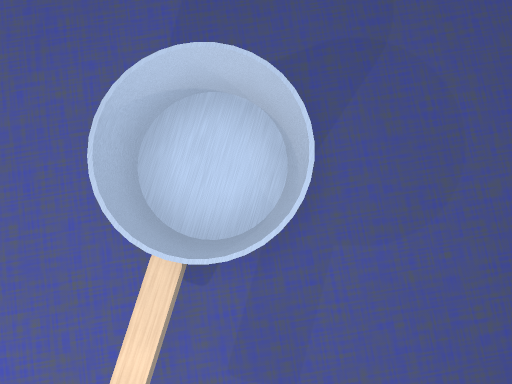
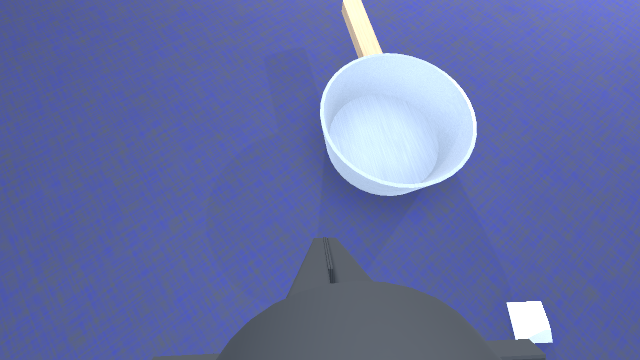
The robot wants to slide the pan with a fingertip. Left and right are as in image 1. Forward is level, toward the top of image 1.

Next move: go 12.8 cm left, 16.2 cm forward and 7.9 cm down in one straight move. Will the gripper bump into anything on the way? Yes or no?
No
